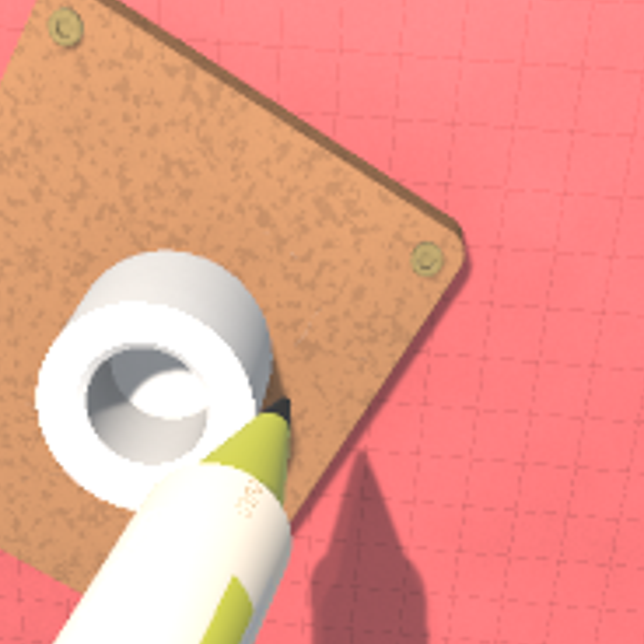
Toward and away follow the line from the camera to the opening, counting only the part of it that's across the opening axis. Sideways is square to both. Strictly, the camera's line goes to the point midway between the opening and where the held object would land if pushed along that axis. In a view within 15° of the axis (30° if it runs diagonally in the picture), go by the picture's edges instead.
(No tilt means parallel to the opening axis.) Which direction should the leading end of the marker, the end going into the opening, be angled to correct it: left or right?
left

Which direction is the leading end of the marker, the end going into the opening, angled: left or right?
right

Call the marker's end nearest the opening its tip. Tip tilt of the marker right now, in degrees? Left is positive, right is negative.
-5.6°

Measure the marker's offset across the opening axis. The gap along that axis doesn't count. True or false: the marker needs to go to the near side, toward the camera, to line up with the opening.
False

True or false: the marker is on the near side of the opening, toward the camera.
True

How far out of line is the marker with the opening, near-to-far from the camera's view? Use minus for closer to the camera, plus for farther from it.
-17.0 mm

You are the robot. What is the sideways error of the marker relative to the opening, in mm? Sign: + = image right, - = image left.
+18.6 mm

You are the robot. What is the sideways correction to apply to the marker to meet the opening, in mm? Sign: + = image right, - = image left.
-18.6 mm

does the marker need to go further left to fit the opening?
yes

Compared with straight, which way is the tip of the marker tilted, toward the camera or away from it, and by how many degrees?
Toward the camera, 4.6°
